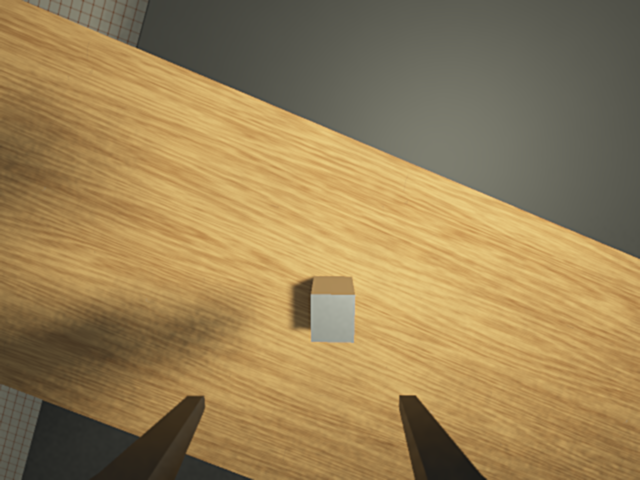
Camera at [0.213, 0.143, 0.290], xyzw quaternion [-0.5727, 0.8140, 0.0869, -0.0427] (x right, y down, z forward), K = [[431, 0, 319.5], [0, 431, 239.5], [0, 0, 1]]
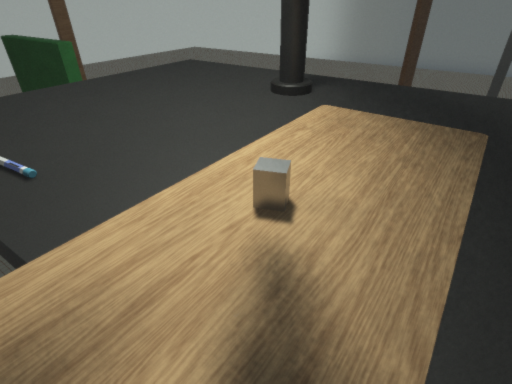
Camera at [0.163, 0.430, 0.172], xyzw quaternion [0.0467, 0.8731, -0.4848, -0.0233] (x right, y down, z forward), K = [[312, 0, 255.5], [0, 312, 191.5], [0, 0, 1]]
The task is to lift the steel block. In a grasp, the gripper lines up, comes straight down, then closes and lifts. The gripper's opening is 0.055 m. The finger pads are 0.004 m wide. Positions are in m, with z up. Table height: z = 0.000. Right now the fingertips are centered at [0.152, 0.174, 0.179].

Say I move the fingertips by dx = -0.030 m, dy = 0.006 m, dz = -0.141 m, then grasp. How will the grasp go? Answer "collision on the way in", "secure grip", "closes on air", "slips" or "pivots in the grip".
secure grip
